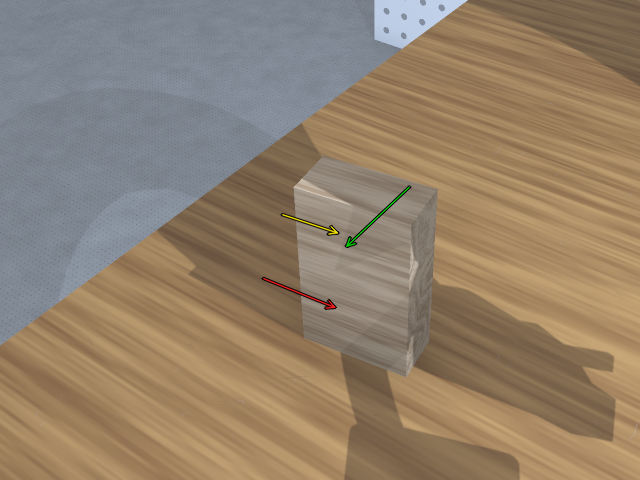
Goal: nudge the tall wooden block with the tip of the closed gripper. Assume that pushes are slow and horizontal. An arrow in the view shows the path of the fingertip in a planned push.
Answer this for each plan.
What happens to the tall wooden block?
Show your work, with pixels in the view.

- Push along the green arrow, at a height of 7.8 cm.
Center of mass: (365, 269)
Path: (409, 187) to (346, 246)
The push is 7.8 cm up, and the edge of the base is 1.5 cm past the center of mass.
Tipping takes table friction over about 0.2, and most tables have more.
Answer: It starts to tip over.
